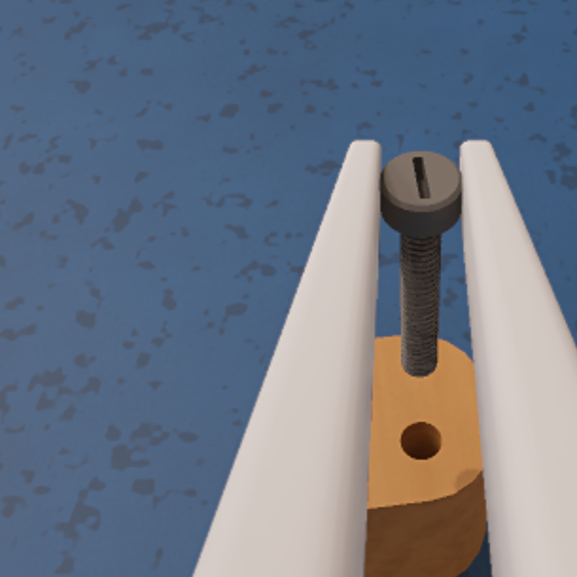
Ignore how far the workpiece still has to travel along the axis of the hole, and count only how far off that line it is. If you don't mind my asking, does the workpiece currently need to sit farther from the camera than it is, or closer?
closer
